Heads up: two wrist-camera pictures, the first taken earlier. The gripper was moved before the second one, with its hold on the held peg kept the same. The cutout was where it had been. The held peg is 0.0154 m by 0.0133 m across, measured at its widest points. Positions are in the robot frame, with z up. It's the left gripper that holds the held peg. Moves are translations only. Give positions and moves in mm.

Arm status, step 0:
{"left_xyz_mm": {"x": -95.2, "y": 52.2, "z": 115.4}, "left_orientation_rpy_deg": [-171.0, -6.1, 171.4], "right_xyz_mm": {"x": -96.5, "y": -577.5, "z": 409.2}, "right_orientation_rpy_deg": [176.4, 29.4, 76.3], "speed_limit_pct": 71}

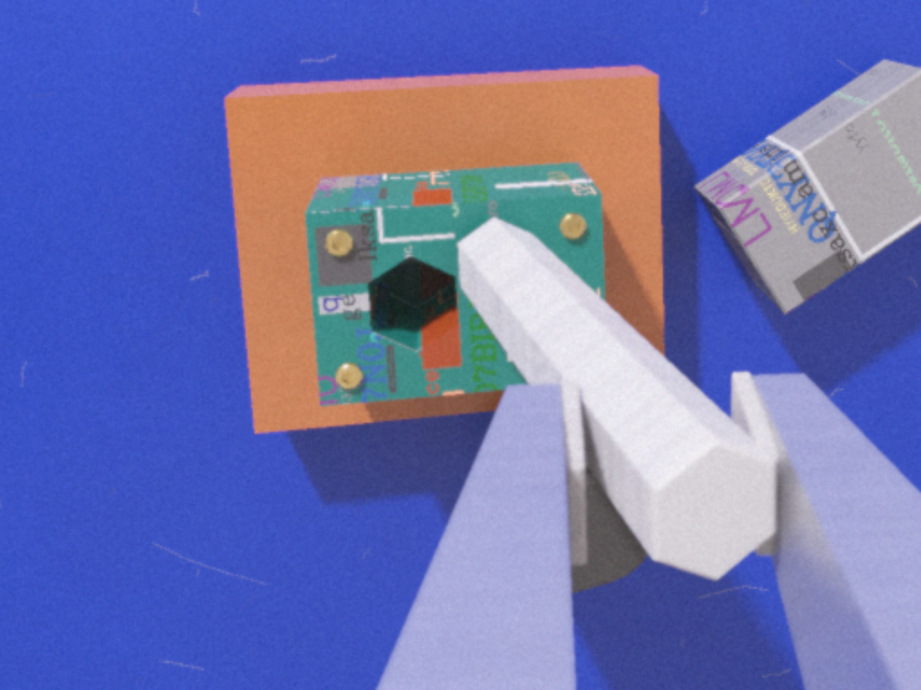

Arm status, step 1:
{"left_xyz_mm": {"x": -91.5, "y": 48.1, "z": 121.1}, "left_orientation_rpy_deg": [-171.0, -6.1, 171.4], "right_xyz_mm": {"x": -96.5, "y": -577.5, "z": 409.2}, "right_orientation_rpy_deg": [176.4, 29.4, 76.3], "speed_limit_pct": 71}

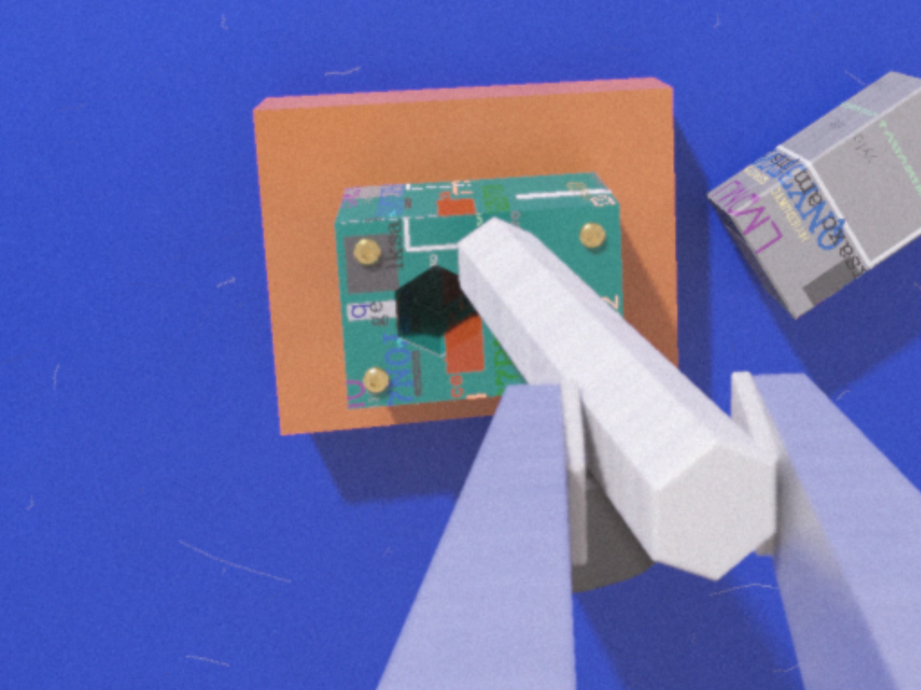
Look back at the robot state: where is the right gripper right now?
{"x": -96.5, "y": -577.5, "z": 409.2}
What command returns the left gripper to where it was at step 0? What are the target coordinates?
{"x": -95.2, "y": 52.2, "z": 115.4}
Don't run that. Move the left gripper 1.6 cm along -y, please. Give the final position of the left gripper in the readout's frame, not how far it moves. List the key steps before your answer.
Now at {"x": -91.5, "y": 48.1, "z": 121.1}
Move by {"x": 0.0, "y": -16.0, "z": 0.0}
x: -91.5 + 0.0 = -91.5
y: 48.1 - 16.0 = 32.1
z: 121.1 + 0.0 = 121.1
=> {"x": -91.5, "y": 32.1, "z": 121.1}
